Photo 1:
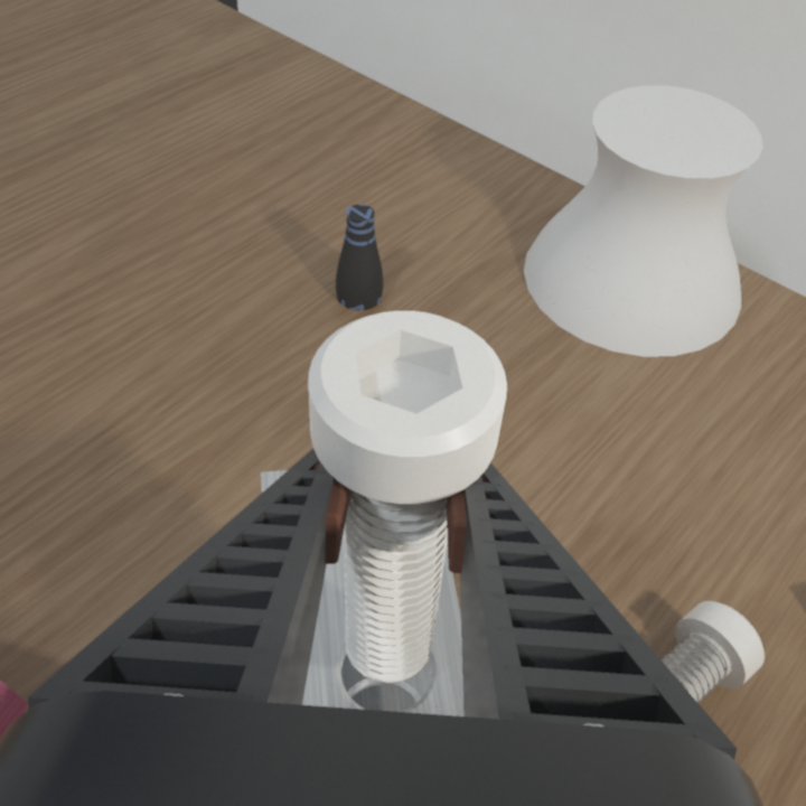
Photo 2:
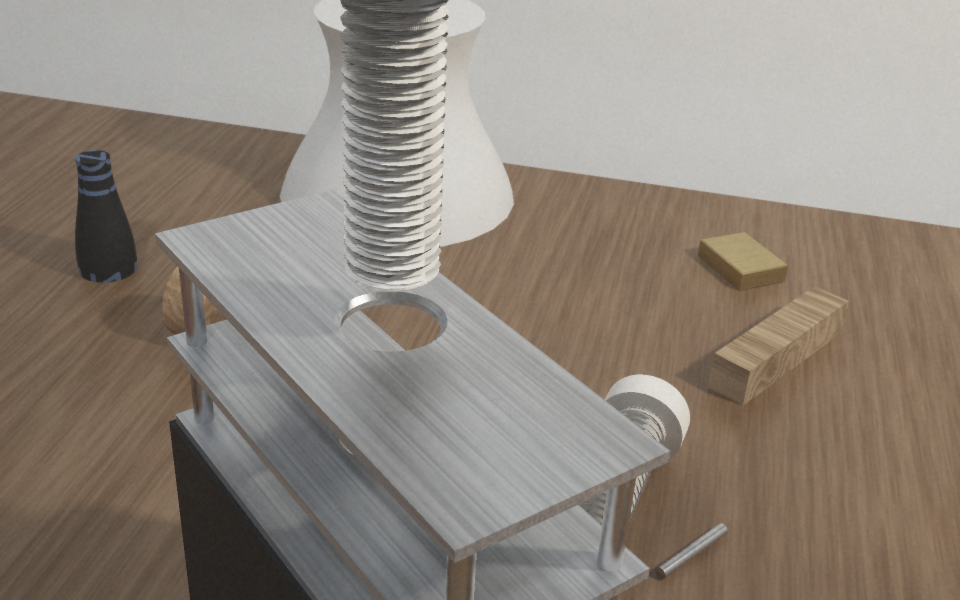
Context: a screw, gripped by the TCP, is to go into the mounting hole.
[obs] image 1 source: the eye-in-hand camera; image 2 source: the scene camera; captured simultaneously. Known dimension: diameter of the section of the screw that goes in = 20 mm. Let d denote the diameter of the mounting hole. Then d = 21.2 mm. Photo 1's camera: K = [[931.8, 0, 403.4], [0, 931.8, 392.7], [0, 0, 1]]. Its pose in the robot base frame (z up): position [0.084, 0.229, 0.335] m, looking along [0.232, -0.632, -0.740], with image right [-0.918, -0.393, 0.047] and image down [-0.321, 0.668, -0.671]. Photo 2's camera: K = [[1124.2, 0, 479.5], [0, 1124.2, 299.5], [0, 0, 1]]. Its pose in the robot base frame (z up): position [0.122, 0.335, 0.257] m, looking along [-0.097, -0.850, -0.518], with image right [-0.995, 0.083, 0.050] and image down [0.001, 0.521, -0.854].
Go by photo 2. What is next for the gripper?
It's lined up and straight, so slide it straight in.
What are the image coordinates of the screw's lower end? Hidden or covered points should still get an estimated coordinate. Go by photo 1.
x=388, y=642
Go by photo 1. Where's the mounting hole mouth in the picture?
x=386, y=668
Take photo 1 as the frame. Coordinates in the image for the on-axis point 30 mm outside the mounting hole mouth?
x=390, y=603
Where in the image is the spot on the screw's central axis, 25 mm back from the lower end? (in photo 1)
x=392, y=585
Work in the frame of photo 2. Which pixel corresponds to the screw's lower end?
x=392, y=268
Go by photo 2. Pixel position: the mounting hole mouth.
x=391, y=320
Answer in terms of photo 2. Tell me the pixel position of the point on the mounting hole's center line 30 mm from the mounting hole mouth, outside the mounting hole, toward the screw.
x=392, y=190
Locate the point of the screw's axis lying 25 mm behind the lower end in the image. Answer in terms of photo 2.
x=393, y=156
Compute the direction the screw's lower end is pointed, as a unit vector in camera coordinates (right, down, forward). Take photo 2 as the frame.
[-0.05, 0.85, 0.52]
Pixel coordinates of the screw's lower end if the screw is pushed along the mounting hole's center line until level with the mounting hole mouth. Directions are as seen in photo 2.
x=391, y=319
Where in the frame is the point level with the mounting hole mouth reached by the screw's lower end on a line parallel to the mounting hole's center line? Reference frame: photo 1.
x=386, y=667
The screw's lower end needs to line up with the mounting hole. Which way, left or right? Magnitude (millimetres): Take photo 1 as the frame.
Left, 0.2 mm
